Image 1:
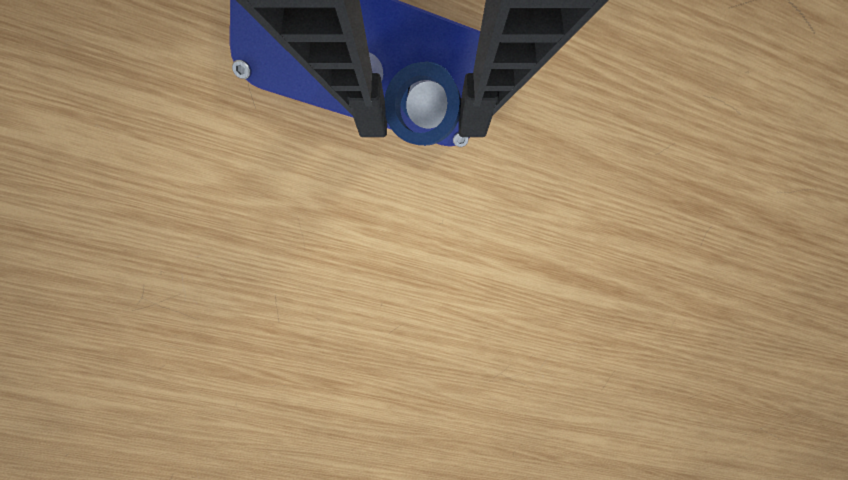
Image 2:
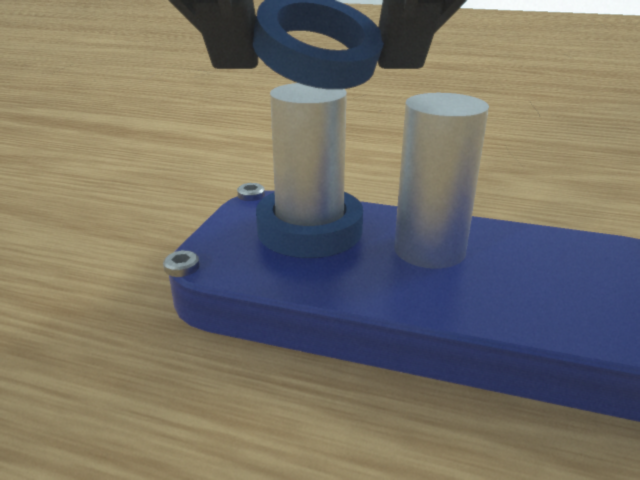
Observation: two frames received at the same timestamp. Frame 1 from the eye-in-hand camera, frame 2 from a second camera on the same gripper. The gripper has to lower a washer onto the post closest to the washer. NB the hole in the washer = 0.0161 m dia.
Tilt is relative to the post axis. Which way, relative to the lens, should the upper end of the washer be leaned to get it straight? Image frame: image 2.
Away from the lens

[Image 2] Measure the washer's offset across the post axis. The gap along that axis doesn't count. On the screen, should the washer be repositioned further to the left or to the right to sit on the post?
It should be repositioned further to the left.

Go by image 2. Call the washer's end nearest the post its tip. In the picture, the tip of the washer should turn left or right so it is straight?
right

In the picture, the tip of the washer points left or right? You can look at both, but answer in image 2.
left
